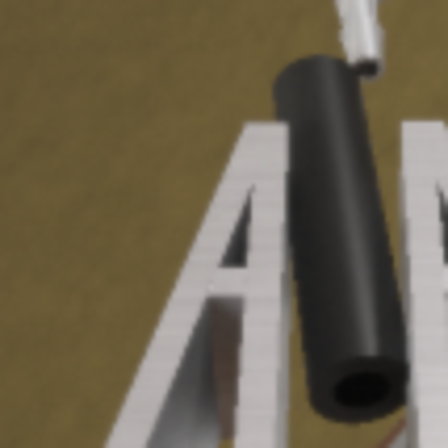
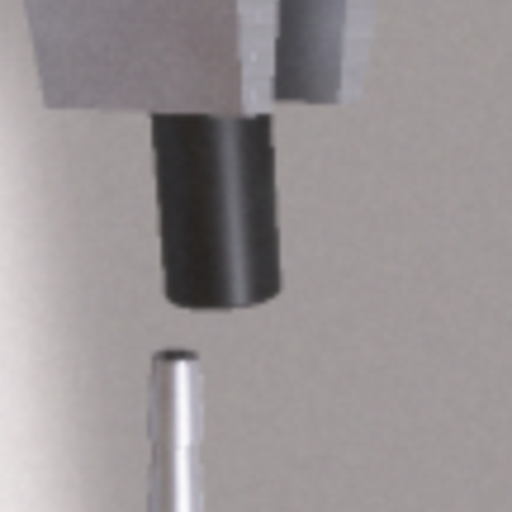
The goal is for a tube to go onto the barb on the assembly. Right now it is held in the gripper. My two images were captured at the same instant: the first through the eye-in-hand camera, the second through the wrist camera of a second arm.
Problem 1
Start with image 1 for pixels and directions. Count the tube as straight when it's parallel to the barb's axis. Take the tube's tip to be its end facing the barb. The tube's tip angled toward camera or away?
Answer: toward

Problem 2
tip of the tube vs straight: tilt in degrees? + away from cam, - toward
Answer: -4°

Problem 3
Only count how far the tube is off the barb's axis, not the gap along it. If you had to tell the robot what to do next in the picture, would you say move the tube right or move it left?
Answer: I'd say move it right.

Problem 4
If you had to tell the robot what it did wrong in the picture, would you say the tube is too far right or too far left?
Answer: I'd say it's too far left.

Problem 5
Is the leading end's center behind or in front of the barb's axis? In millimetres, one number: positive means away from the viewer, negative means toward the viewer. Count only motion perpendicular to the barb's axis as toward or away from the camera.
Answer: -1.4

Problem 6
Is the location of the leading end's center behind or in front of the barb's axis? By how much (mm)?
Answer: In front, 1.4 mm
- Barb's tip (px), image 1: (368, 69)
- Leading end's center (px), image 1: (316, 86)
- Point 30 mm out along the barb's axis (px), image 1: (405, 280)
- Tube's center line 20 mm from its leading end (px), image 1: (338, 236)
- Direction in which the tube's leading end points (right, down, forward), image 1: [-0.15, -0.60, 0.79]
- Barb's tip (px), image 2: (175, 355)
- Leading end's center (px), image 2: (223, 295)
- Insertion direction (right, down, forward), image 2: [0.00, 0.94, 0.33]
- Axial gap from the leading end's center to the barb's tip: 3.3 mm
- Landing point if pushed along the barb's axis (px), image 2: (223, 338)
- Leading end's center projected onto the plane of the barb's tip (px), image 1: (313, 66)

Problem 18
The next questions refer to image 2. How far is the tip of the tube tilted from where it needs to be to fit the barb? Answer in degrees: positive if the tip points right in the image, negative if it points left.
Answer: +4°

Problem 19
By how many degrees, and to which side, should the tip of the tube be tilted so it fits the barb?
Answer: 4° to the left
